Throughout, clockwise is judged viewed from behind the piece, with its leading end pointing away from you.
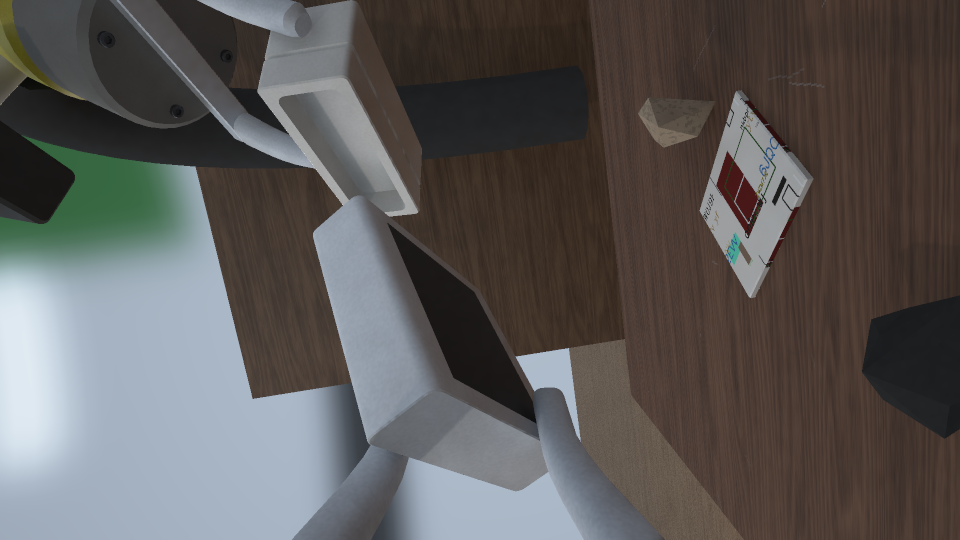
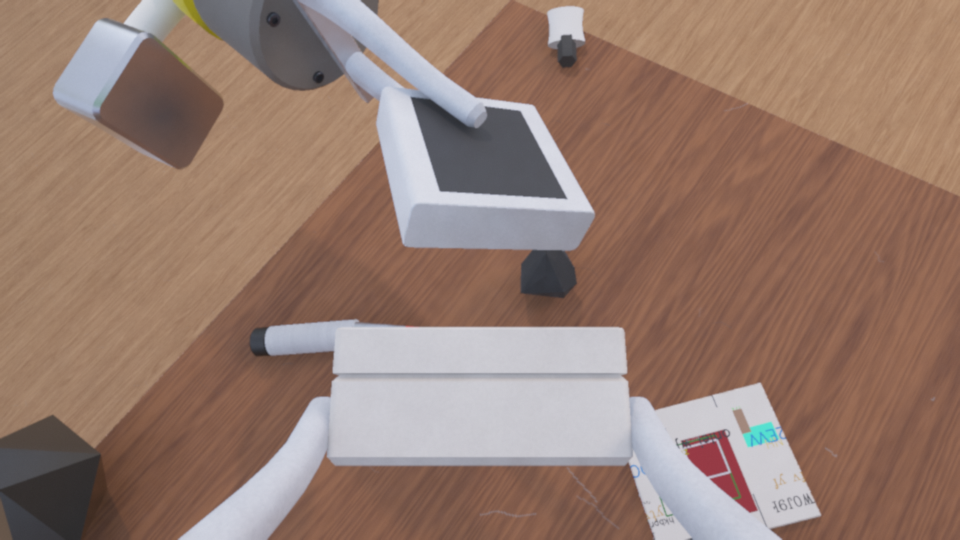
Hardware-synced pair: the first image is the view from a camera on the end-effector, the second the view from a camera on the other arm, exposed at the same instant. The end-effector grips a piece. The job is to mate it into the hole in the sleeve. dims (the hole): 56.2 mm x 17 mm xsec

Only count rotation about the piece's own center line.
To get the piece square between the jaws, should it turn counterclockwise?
no
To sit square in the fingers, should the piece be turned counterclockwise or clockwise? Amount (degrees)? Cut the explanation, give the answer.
34.0 degrees clockwise
